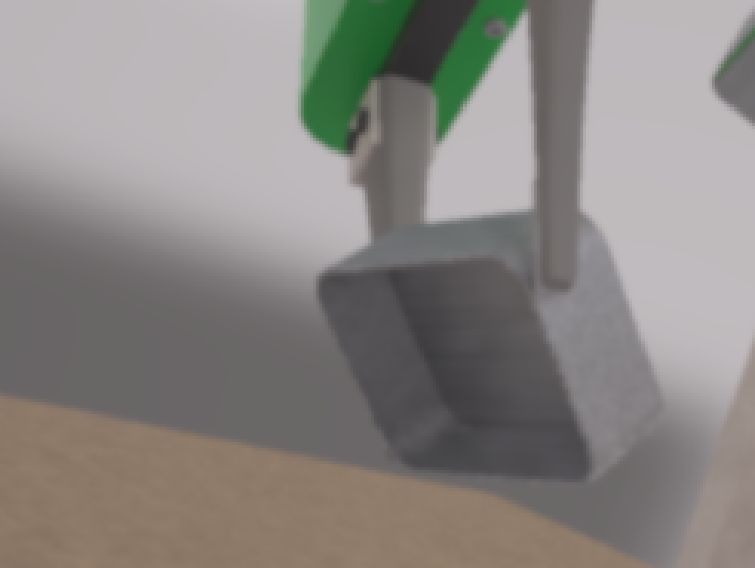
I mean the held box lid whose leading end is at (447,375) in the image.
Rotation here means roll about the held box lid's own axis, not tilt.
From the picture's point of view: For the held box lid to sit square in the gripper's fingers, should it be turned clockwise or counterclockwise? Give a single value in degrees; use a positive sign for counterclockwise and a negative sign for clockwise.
+28.4
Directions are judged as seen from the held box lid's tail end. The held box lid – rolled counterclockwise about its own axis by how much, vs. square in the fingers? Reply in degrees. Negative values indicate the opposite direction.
+28.4
